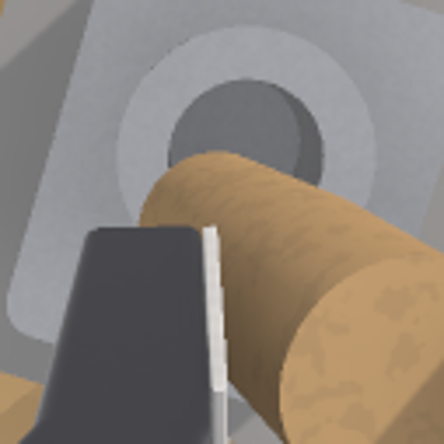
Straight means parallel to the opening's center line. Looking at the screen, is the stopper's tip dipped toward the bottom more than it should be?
No
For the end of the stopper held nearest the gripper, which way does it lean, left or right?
right
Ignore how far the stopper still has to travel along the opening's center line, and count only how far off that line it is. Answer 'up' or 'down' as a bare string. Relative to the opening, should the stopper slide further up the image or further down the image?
up
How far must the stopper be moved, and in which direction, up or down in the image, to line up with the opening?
2 mm up
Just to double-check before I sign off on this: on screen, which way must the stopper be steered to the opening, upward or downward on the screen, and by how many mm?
Upward, 2 mm
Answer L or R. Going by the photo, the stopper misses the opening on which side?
L
